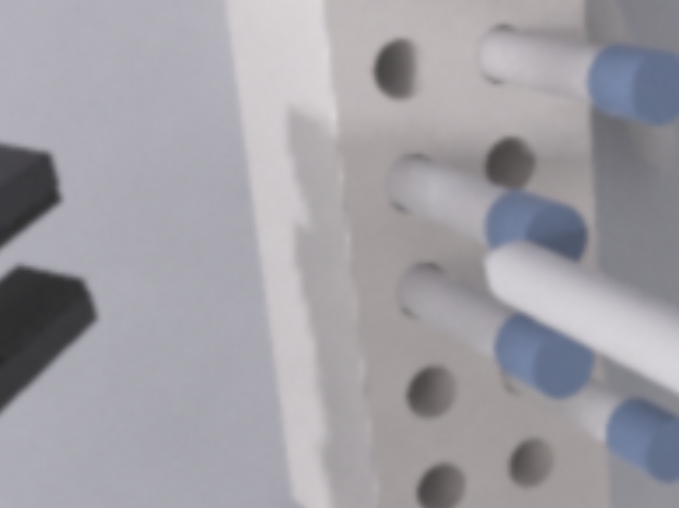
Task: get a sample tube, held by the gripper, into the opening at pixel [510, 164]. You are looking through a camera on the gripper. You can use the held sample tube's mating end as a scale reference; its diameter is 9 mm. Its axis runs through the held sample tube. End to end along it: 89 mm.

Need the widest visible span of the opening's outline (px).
58
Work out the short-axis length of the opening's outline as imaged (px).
49
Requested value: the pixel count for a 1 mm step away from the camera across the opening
4.9
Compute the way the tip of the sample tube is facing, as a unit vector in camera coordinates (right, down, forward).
[-0.48, -0.29, 0.83]
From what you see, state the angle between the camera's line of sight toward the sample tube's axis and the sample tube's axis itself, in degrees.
29
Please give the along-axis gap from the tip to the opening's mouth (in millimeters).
46.9
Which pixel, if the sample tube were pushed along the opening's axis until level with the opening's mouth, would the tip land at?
(362, 201)
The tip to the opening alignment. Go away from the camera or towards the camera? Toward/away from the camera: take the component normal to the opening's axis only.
away
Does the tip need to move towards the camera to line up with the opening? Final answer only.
no
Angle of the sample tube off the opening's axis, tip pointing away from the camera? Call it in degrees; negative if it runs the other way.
1
